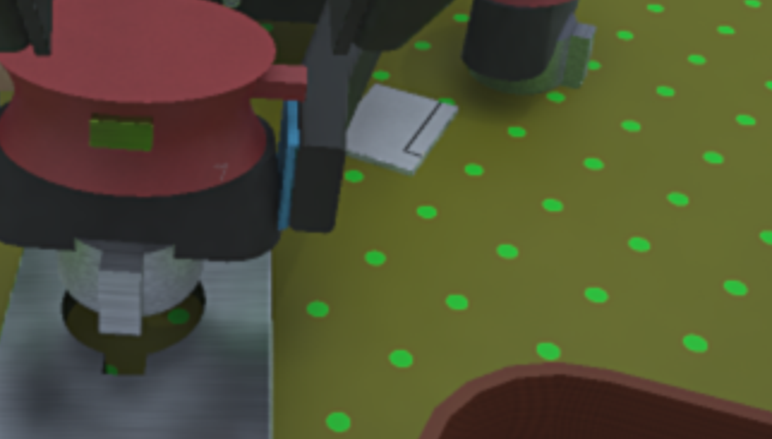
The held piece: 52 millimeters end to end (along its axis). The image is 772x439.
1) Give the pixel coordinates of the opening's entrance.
[133, 301]

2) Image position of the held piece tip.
[130, 266]

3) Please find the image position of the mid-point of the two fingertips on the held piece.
[127, 177]

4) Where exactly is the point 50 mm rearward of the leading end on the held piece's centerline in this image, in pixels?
[132, 52]

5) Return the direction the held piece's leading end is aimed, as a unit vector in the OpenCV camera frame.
[-0.04, 0.82, 0.57]

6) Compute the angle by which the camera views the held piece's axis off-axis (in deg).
47°

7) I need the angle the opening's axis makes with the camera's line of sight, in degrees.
46°

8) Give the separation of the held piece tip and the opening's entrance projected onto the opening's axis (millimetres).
9.4 mm

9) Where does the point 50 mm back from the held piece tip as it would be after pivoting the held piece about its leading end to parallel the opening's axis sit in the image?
[110, 51]

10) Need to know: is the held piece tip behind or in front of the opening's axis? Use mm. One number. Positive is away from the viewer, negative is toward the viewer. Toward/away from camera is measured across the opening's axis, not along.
0.1

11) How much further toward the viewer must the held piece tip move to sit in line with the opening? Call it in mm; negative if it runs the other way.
0.1

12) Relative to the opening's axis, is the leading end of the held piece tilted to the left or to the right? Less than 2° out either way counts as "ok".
Left

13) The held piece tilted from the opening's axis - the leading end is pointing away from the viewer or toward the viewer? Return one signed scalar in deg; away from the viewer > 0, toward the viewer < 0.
1
